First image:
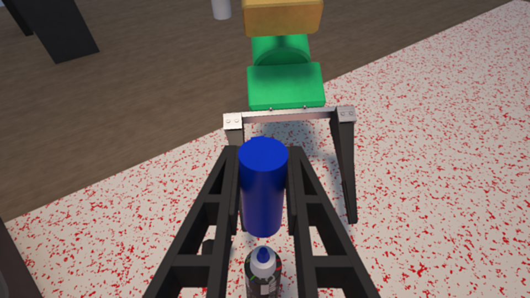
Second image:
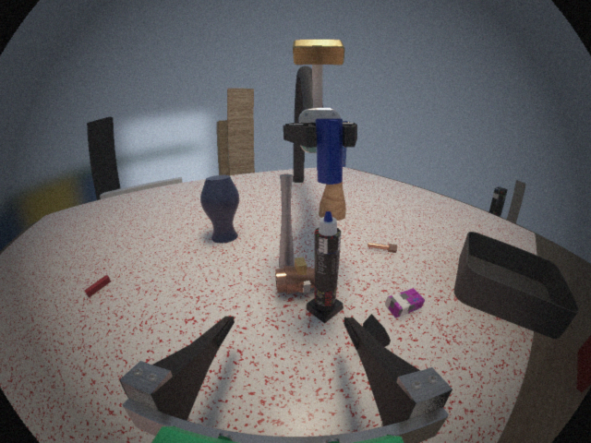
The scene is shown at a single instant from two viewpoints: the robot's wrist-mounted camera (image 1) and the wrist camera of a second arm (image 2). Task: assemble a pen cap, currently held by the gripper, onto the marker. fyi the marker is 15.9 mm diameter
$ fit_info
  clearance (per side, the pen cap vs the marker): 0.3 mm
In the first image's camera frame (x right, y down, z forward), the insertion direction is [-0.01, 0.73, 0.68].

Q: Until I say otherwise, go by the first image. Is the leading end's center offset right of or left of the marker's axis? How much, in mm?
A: left, 0.7 mm
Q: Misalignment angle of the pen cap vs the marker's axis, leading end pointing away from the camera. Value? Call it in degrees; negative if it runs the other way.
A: 0
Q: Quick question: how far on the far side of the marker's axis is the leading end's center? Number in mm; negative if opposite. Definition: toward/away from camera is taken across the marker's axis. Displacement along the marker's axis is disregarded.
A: 2.1
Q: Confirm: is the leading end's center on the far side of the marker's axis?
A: yes
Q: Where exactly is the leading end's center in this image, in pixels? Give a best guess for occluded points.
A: [262, 220]
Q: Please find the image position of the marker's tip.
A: [263, 250]
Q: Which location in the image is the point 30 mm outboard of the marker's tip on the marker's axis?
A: [263, 221]
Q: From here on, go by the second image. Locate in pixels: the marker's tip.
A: [328, 212]
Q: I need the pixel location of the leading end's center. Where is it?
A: [329, 181]
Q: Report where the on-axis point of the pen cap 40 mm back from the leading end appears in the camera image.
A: [329, 128]
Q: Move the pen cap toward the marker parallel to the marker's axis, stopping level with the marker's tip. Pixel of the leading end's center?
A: [329, 213]
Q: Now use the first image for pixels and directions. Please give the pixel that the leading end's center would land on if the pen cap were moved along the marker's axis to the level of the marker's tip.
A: [262, 247]
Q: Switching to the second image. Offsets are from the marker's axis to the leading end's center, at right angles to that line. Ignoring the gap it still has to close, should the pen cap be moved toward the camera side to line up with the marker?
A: No
